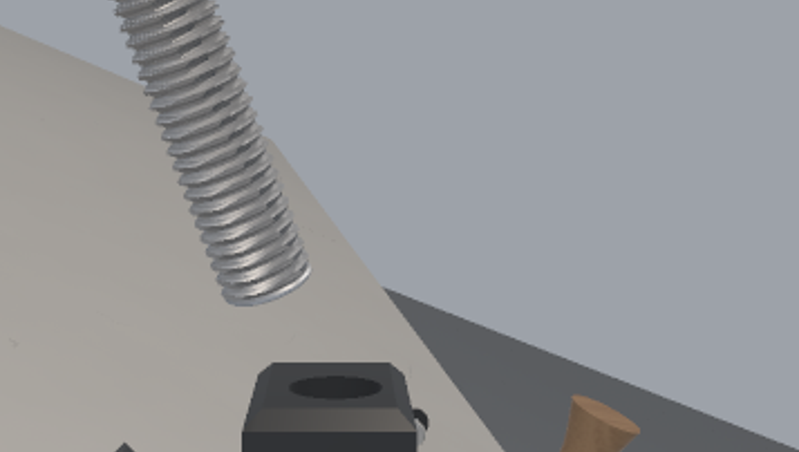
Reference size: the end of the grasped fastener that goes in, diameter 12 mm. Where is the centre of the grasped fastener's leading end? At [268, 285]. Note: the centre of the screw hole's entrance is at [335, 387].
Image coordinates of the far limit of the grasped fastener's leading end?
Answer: [266, 269]
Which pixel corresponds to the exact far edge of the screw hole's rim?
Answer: [334, 376]
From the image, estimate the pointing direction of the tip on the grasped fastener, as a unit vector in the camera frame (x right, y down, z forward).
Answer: [0.31, 0.89, 0.35]
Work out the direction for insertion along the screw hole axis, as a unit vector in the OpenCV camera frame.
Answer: [0.00, 0.99, 0.13]
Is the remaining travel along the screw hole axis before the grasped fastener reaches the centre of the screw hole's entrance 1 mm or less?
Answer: No
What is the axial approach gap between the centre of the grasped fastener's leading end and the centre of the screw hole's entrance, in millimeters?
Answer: 14 mm
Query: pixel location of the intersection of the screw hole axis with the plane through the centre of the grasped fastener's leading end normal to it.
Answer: [335, 278]
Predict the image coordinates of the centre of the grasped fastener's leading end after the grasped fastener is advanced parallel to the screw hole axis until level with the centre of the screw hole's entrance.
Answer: [269, 398]
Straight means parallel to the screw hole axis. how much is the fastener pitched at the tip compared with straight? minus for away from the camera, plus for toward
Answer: -13.3°
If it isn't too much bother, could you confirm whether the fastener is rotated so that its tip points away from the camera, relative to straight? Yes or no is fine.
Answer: Yes
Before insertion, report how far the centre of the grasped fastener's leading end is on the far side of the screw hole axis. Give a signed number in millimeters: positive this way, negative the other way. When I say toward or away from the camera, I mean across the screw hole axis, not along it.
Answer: -5
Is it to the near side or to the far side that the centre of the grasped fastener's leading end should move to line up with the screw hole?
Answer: Far side
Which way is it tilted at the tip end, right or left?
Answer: right
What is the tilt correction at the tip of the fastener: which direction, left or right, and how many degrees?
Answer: Left, 18.3°
